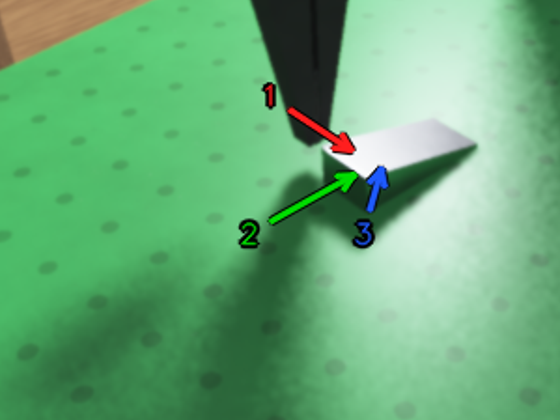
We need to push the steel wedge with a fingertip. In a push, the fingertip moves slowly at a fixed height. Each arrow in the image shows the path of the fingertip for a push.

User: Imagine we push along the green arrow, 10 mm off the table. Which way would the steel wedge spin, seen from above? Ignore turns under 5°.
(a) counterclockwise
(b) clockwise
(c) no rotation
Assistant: c
